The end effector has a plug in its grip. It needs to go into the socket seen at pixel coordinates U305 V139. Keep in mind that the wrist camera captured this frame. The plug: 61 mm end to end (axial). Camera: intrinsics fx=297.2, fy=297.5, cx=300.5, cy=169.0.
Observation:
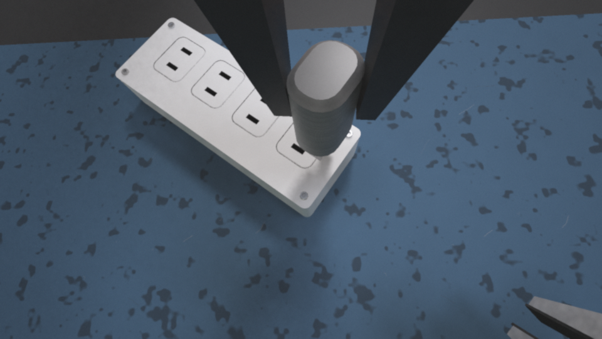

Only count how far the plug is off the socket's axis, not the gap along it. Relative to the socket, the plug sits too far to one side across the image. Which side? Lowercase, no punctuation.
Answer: right

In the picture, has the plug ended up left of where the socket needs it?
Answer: No

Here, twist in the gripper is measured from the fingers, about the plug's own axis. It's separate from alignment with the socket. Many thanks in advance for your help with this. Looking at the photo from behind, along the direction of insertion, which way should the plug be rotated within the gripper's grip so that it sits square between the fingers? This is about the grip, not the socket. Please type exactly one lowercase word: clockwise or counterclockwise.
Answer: counterclockwise

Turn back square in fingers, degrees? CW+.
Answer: -30.7°

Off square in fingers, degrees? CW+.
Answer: +30.7°

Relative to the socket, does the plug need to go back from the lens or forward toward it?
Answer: Back from the lens, 7.9 mm.
